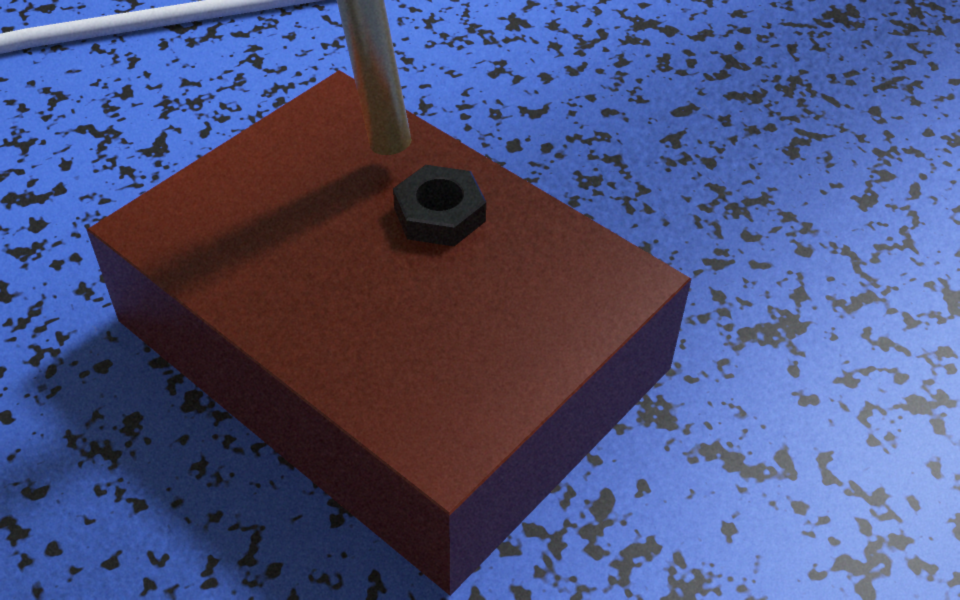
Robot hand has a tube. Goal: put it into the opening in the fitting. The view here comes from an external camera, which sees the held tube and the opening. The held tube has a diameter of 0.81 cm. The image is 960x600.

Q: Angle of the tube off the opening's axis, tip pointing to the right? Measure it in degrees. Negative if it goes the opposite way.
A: 7.2
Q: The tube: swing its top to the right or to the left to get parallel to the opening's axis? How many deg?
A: right, 7.2°
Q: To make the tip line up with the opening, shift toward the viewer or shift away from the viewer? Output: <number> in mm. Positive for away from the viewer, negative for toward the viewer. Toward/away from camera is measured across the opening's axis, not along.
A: -14.0
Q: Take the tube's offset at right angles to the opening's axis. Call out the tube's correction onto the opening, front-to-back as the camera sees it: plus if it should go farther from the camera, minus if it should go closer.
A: -14.0 mm
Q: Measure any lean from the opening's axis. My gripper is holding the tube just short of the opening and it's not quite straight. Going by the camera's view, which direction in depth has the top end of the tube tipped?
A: Away from the camera
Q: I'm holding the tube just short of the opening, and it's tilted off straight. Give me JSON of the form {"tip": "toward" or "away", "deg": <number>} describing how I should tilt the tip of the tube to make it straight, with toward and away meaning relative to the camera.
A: {"tip": "away", "deg": 5.0}
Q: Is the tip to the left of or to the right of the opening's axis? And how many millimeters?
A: left, 8.9 mm
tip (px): (390,142)
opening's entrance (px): (439,193)
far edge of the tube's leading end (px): (390,130)
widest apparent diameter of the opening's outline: 47 px
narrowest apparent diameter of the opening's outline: 32 px
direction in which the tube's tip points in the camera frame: [0.12, 0.71, 0.69]
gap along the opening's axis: 0.8 mm
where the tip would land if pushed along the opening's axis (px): (390,145)
